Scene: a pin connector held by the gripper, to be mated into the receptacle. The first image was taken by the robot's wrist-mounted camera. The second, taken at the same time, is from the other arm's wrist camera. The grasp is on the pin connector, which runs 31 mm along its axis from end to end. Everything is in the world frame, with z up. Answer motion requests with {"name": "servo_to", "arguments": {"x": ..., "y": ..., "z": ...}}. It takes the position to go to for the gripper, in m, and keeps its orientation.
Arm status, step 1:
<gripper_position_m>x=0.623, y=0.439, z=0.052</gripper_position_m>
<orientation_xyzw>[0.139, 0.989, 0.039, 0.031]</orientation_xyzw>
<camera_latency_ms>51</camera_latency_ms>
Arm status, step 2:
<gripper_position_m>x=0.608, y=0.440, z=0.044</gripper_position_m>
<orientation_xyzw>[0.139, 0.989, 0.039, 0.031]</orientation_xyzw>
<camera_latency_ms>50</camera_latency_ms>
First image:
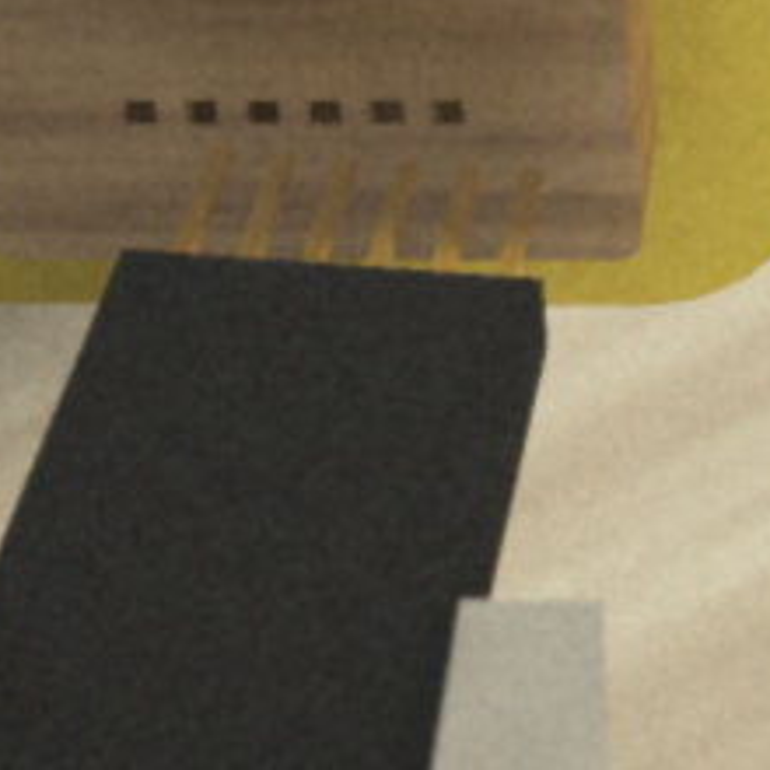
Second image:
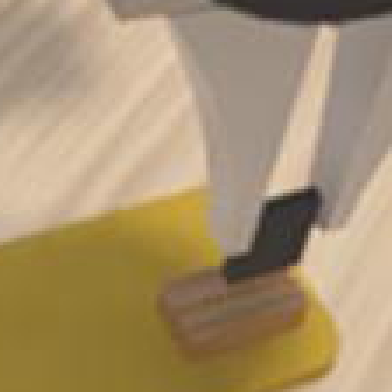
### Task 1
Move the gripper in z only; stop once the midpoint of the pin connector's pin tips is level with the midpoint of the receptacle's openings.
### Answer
{"name": "servo_to", "arguments": {"x": 0.608, "y": 0.440, "z": 0.042}}

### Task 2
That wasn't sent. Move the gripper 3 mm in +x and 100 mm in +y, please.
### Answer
{"name": "servo_to", "arguments": {"x": 0.611, "y": 0.540, "z": 0.044}}
